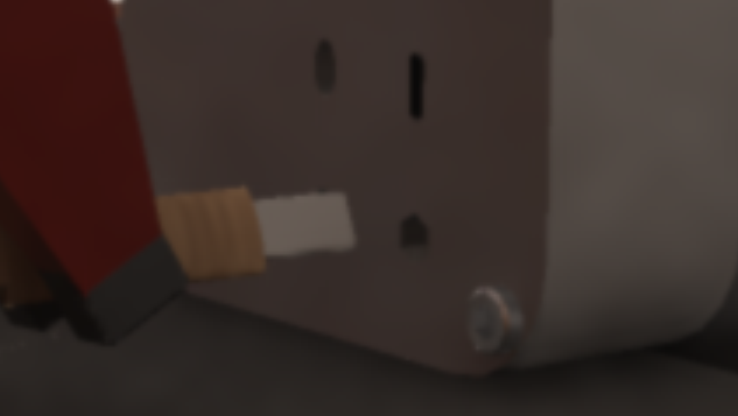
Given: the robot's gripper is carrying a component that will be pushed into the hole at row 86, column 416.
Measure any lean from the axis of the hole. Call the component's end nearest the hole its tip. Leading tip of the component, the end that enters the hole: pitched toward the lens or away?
Toward the lens
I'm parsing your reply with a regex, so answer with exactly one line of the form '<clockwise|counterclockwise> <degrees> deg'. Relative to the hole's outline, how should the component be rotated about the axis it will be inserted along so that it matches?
clockwise 28 deg
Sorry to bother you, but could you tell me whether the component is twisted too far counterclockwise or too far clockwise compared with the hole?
Counterclockwise
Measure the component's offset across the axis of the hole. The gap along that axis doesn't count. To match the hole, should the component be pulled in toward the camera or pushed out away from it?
Pulled in
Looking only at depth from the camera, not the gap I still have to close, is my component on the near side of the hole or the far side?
It's on the far side.
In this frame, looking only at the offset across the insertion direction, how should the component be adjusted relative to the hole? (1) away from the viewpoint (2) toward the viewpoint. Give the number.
2
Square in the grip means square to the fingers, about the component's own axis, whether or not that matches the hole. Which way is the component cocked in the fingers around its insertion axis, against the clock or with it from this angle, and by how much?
Against the clock, 25°
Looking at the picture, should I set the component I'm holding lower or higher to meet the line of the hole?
higher
